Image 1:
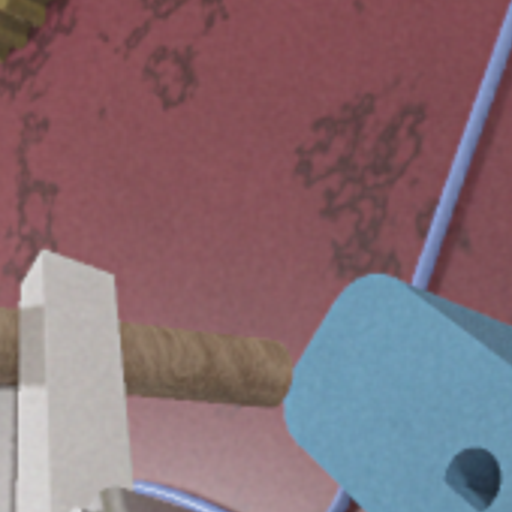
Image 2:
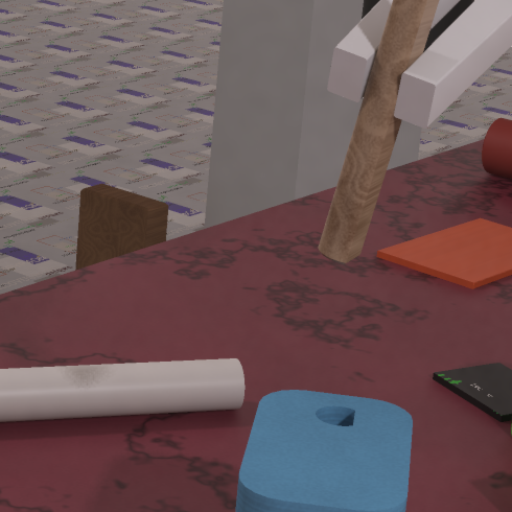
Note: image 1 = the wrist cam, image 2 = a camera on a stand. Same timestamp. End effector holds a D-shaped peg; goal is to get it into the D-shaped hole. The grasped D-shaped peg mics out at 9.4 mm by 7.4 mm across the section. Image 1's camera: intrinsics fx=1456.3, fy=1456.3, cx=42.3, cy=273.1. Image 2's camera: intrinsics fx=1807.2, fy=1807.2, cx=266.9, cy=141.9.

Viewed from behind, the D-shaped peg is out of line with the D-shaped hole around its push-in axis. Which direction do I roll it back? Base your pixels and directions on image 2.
Counterclockwise
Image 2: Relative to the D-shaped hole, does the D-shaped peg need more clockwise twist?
No.
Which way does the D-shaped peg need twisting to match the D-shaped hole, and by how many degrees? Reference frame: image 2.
Counterclockwise, 18.0°
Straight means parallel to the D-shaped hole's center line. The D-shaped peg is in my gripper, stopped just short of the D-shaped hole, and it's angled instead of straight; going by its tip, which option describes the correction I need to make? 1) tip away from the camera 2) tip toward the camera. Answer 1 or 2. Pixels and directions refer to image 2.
2
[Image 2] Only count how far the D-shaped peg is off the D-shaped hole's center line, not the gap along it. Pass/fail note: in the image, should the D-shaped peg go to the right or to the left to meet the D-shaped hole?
To the right
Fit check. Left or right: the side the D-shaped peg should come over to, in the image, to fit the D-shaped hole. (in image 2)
Right
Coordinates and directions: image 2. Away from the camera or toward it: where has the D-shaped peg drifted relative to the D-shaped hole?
Toward it
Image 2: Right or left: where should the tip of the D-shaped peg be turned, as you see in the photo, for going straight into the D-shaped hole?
right
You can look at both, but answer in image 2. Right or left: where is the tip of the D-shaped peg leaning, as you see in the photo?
left
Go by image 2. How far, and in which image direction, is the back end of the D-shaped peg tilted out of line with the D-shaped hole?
10.4° to the right
